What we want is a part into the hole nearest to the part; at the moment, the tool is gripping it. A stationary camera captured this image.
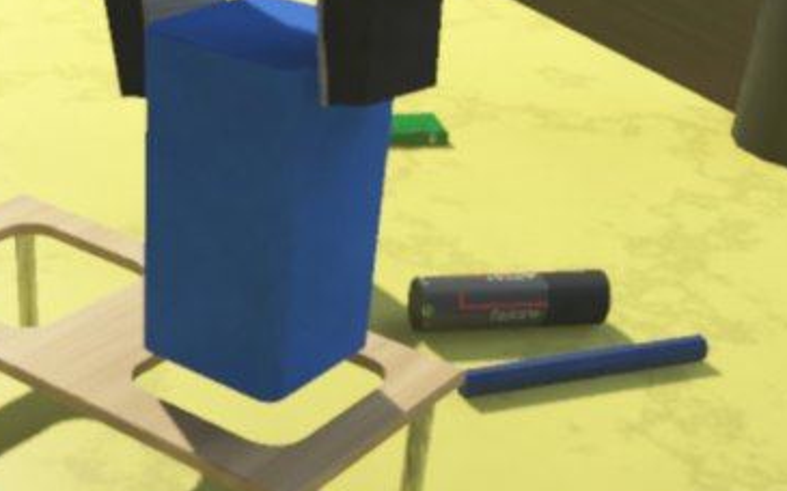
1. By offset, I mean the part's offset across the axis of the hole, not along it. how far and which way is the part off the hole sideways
1.2 mm left
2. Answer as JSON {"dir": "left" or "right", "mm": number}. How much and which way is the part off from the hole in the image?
{"dir": "left", "mm": 1.2}
